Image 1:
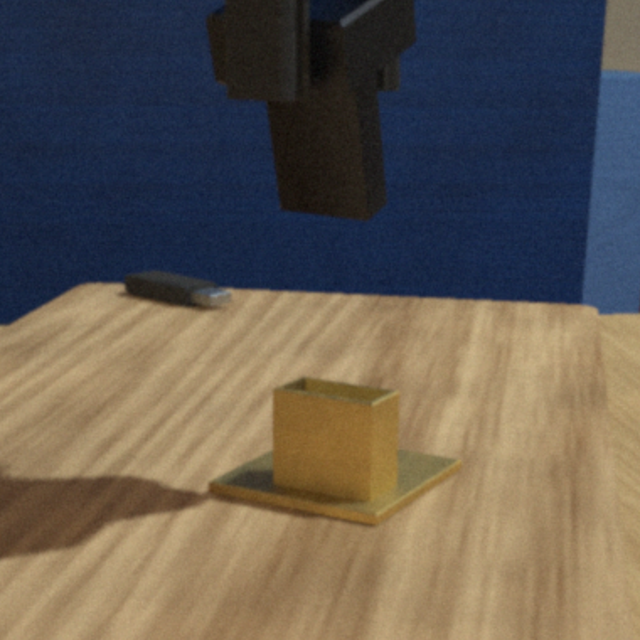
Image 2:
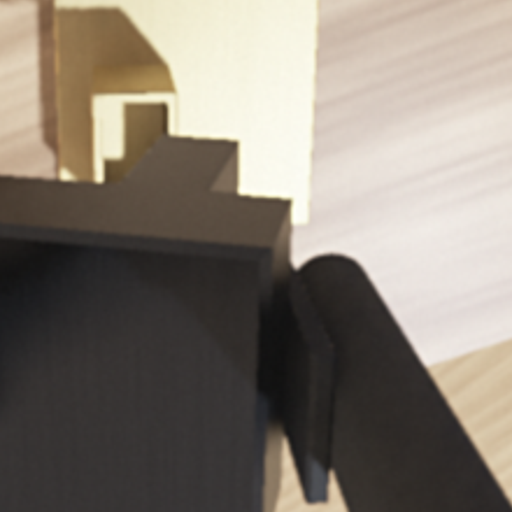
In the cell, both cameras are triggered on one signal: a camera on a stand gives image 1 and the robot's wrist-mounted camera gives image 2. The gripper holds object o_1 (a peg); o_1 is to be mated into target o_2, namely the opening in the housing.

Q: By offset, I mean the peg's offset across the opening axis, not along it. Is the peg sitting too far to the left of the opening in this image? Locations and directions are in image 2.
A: No
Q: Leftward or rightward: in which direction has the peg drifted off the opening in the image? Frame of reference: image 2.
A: Rightward
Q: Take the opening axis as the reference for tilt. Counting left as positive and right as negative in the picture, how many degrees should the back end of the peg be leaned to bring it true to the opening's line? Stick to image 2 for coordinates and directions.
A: -17°
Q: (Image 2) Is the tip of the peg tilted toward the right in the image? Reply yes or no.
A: yes
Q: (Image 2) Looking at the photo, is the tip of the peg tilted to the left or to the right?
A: To the right.
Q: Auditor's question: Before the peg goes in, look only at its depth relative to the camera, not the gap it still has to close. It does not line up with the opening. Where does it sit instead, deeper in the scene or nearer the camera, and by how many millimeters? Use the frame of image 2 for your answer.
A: Nearer the camera, 4.2 mm
